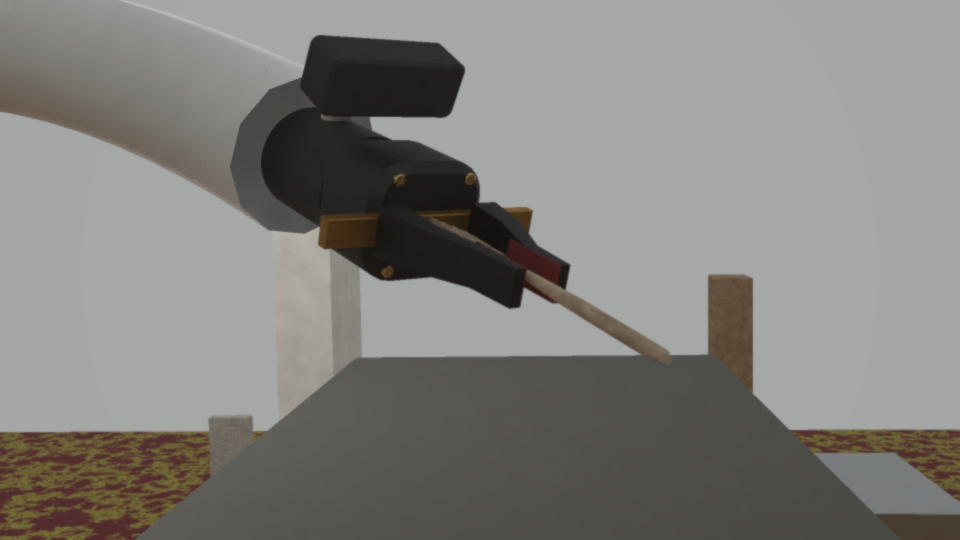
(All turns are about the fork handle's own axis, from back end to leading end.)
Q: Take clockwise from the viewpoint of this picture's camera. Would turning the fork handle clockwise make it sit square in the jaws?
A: no

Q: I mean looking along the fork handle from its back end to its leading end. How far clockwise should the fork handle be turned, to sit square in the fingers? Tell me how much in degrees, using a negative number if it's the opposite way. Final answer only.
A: 20

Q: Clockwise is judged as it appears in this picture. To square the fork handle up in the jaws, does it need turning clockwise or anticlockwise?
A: anticlockwise

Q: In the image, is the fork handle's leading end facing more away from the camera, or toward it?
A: toward
